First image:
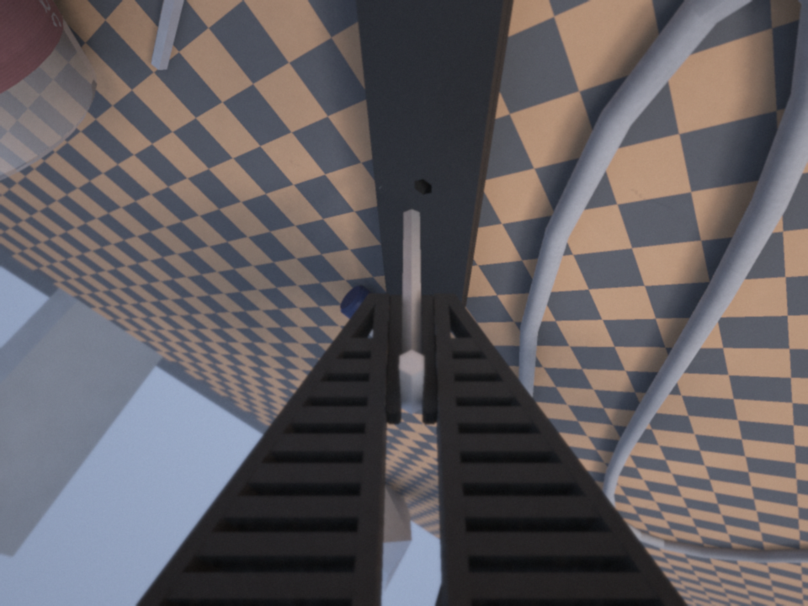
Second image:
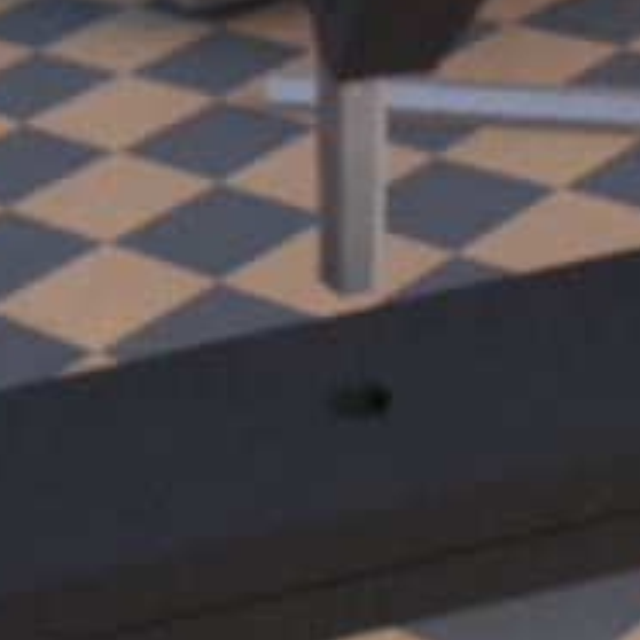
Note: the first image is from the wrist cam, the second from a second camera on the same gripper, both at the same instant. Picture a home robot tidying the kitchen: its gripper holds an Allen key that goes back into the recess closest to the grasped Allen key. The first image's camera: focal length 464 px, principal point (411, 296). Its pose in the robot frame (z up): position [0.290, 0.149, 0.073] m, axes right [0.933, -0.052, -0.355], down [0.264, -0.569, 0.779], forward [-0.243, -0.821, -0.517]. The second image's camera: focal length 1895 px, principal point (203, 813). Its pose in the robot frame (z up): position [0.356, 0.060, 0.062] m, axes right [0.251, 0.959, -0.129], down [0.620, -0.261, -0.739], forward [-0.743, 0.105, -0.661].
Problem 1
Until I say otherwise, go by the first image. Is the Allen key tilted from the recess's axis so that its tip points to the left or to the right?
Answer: Left

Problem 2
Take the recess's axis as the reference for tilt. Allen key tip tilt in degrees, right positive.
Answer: -20

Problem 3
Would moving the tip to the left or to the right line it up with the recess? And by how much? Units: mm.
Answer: Left, 0.5 mm

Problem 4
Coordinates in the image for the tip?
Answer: (411, 214)

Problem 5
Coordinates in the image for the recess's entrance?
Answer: (423, 187)

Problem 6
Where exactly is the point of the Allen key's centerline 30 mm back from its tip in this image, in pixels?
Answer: (411, 359)

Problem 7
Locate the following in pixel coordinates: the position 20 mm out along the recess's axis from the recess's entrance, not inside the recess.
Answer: (384, 261)

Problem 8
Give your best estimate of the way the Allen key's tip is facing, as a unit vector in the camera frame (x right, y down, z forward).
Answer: [0.00, -0.84, 0.54]

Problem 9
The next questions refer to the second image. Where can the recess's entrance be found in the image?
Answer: (359, 401)

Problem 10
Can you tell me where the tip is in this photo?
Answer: (350, 277)

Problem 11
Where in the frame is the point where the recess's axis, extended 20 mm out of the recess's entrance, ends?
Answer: (329, 43)

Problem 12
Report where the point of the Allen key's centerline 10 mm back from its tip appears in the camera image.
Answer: (351, 131)

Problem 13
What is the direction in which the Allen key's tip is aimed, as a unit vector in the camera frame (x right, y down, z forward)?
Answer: [0.06, 0.46, 0.88]

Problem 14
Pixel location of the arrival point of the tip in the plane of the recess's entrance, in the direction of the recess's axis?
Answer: (361, 406)

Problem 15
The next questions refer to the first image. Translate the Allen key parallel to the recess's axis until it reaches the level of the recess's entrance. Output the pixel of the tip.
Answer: (425, 187)

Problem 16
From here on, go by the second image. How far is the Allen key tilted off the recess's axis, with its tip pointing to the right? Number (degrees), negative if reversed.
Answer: -4

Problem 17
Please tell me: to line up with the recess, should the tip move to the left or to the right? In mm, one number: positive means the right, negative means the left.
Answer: -0.1
